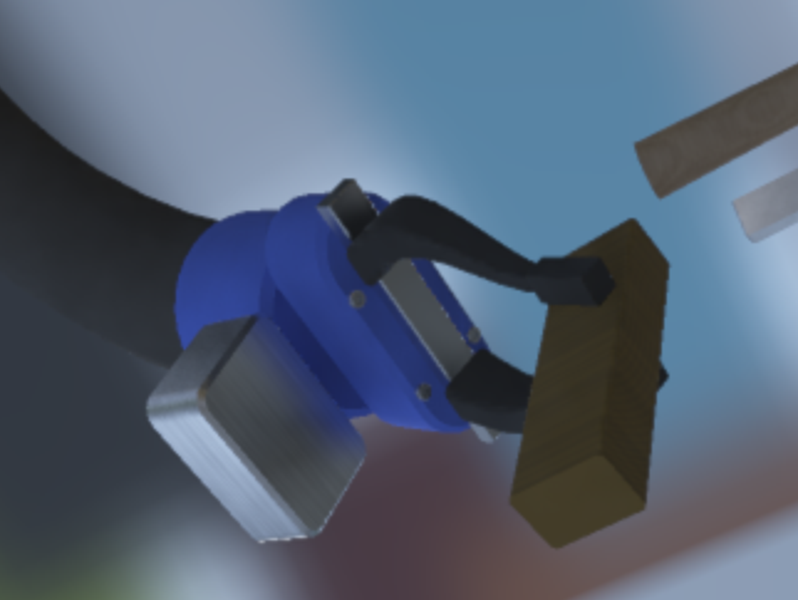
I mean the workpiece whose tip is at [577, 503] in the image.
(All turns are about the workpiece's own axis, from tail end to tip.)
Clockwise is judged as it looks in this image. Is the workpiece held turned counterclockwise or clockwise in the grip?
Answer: Counterclockwise
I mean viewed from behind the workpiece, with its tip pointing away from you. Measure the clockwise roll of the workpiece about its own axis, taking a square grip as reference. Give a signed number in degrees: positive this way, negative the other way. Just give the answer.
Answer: 8
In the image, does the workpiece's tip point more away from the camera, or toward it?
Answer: Toward
